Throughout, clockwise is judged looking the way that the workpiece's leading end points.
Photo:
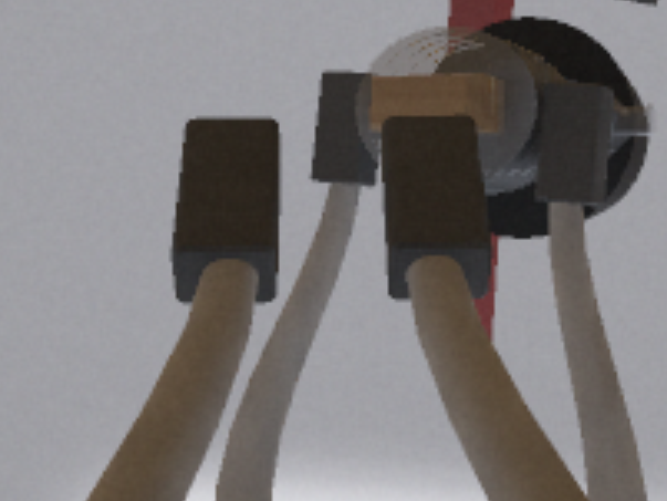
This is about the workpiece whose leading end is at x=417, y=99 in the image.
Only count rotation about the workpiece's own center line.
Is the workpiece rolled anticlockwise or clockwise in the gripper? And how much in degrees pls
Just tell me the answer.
Clockwise, 4°
